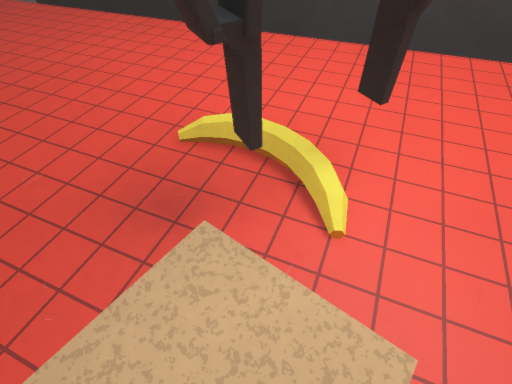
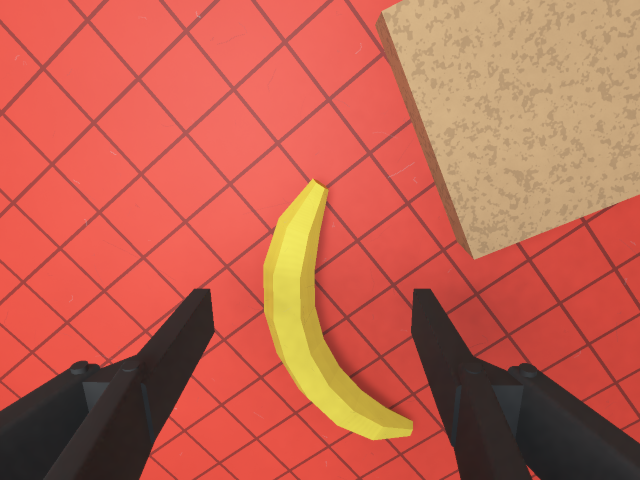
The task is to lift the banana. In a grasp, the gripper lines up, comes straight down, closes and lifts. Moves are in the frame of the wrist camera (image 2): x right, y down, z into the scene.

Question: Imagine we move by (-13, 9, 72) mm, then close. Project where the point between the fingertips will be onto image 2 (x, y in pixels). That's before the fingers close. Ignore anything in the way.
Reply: (291, 306)

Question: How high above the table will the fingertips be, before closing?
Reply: 9 mm

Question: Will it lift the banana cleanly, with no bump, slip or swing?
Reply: Yes

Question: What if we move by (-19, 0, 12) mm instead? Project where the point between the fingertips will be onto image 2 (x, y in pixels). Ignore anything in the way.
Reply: (270, 306)

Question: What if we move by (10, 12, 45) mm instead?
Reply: (332, 319)

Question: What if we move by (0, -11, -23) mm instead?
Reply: (310, 291)

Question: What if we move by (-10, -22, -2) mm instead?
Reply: (286, 259)
